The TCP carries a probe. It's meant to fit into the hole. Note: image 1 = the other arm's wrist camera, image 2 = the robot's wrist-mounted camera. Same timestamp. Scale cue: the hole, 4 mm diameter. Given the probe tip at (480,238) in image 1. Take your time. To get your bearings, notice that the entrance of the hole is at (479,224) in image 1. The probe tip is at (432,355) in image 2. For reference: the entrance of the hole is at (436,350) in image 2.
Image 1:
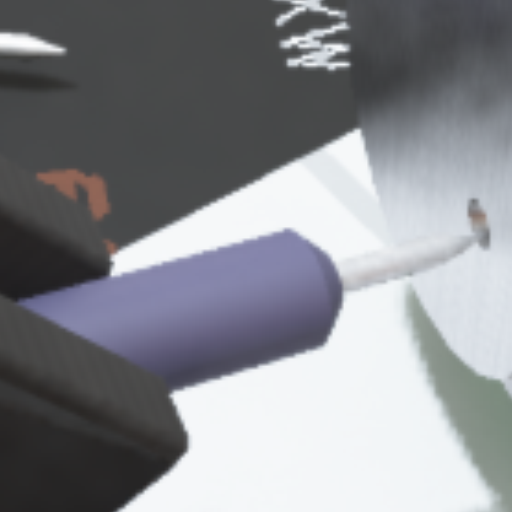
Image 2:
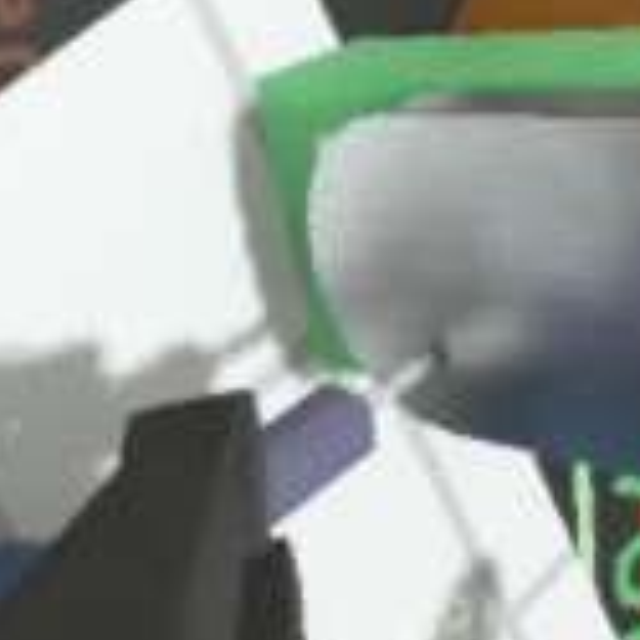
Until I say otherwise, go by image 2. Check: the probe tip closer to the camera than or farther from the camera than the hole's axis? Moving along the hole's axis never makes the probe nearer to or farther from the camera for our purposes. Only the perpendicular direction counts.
Farther
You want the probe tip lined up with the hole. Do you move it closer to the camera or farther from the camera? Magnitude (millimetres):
Closer, 0.9 mm
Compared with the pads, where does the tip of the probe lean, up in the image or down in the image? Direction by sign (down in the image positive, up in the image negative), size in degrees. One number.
-5
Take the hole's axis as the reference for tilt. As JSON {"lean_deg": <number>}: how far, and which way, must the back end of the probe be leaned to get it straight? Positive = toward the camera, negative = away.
{"lean_deg": -3}
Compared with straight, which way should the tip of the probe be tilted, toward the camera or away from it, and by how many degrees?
Toward the camera, 3°
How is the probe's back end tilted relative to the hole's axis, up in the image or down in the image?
Down
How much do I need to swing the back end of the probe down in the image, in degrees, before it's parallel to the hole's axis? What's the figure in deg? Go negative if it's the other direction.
-7
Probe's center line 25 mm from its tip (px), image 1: (171,326)
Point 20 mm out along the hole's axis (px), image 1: (225,294)
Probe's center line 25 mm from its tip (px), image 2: (278,468)
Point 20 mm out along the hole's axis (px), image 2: (298,420)
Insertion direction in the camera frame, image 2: [0.79, -0.35, 0.50]
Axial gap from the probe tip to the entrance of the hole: 0.2 mm
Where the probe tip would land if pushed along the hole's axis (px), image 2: (433,355)
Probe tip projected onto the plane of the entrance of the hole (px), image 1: (482,237)
